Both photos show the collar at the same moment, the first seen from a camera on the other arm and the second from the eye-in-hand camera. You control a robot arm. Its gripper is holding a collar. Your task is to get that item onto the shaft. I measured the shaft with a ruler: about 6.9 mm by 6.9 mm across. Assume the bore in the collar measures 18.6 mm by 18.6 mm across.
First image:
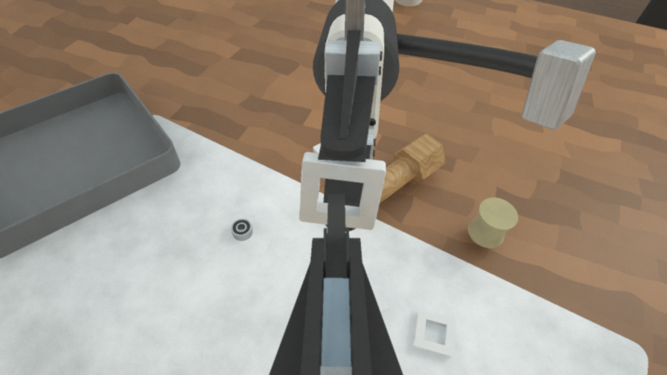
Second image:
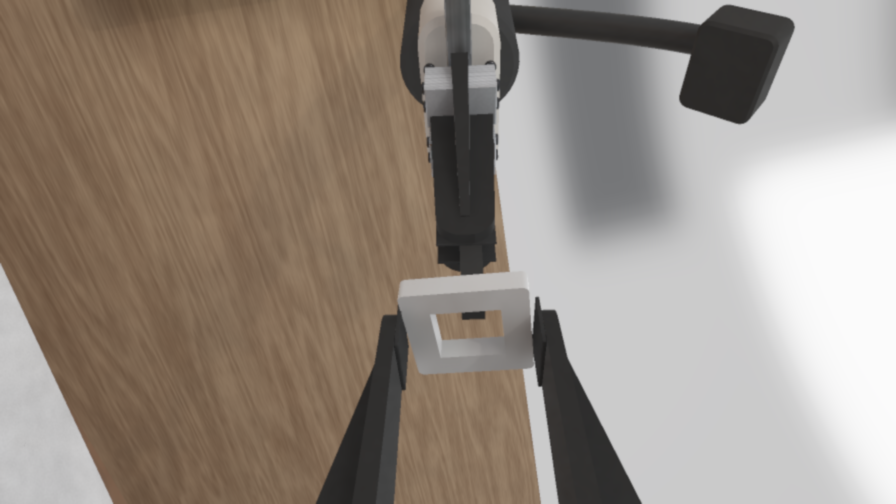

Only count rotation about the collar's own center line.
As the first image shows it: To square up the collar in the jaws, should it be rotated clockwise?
No
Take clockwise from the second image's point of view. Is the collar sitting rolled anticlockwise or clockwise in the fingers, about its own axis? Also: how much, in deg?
Anticlockwise, 5.4°
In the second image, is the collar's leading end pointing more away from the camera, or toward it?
Away
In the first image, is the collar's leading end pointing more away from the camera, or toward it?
Toward
